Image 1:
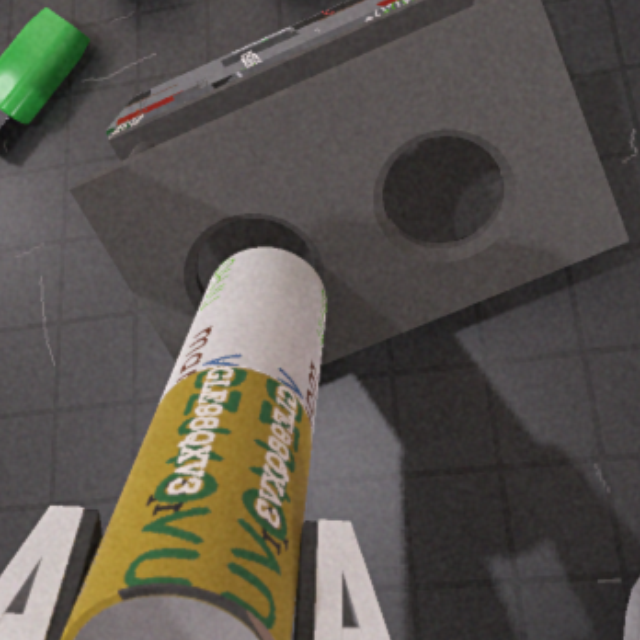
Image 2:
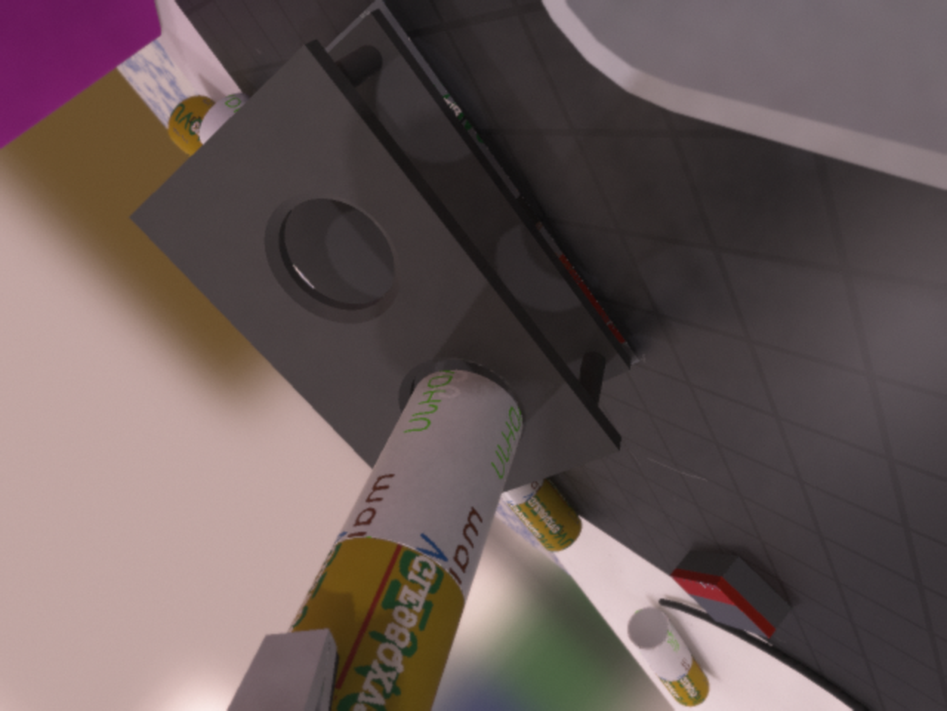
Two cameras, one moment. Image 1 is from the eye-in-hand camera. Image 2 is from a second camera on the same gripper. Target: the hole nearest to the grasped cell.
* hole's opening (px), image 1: (254, 277)
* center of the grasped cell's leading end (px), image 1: (267, 301)
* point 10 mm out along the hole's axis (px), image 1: (249, 307)
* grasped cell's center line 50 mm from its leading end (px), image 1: (212, 514)
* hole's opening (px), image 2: (461, 411)
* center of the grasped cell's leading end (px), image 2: (467, 413)
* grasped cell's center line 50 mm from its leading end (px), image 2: (356, 675)
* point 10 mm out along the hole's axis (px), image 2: (446, 447)
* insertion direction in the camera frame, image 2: [0.25, -0.57, 0.78]
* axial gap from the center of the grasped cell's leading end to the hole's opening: 3.4 mm
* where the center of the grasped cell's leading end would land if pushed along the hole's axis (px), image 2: (471, 401)
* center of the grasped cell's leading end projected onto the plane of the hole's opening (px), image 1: (268, 291)
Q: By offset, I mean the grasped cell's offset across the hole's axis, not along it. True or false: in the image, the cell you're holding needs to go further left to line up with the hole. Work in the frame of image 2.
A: True
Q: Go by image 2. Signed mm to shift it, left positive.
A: 1.2 mm
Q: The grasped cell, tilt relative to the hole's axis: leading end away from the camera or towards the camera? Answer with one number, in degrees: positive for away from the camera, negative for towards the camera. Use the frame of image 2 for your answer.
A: -4
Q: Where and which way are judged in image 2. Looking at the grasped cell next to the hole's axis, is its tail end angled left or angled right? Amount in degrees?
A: left, 1 degree
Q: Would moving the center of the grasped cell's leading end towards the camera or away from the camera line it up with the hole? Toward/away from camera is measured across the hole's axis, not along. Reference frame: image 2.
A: away
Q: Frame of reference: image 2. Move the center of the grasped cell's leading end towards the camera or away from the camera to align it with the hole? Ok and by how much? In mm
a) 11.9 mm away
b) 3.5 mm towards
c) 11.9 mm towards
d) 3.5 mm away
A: d
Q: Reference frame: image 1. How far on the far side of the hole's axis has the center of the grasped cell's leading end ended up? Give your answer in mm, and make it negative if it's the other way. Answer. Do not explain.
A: +2.3
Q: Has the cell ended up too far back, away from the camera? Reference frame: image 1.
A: Yes
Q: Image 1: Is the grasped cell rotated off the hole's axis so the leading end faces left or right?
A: right
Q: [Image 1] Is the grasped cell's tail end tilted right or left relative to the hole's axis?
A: left
